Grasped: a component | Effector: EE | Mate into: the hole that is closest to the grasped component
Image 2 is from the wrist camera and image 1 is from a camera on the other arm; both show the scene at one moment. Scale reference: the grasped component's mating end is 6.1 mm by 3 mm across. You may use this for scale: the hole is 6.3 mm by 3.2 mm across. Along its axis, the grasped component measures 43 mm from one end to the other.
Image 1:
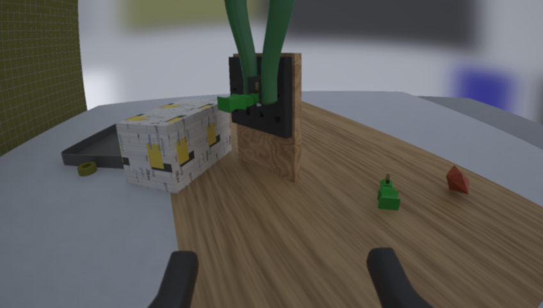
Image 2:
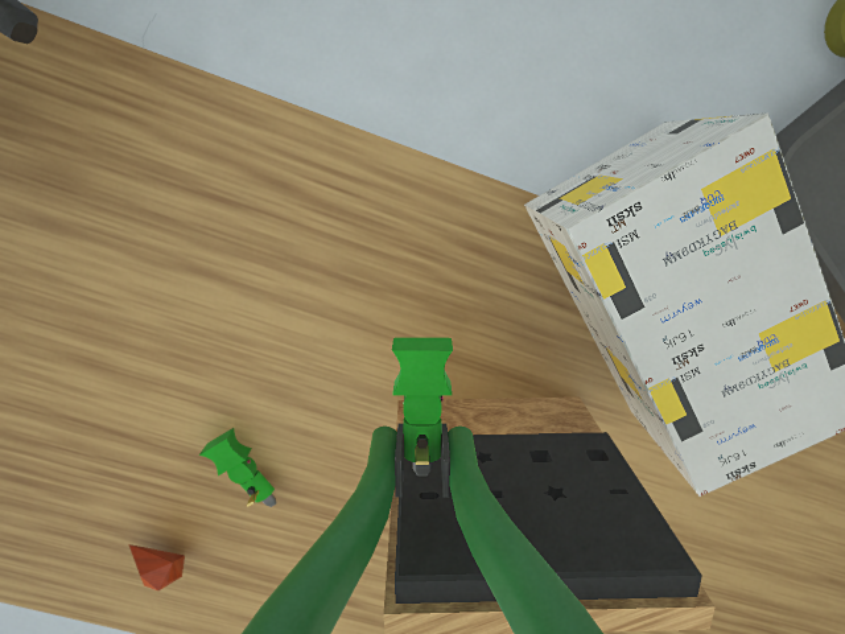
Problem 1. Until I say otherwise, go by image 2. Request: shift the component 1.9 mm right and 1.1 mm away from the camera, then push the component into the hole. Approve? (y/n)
Yes. It's already straight, so go ahead.
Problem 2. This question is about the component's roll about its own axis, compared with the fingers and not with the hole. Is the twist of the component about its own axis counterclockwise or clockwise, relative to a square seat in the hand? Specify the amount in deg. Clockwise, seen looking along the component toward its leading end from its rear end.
0°
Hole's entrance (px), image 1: (276, 95)
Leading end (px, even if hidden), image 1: (270, 95)
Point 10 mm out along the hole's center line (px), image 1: (267, 97)
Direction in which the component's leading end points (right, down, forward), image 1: [0.76, -0.26, 0.60]
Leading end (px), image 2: (422, 474)
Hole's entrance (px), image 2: (428, 495)
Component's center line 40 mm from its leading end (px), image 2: (422, 353)
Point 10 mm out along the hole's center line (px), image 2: (428, 468)
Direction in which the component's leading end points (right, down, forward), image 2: [0.00, 0.95, 0.32]
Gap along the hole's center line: 8.9 mm
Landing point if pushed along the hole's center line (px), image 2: (422, 498)
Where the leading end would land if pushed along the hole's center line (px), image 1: (278, 94)
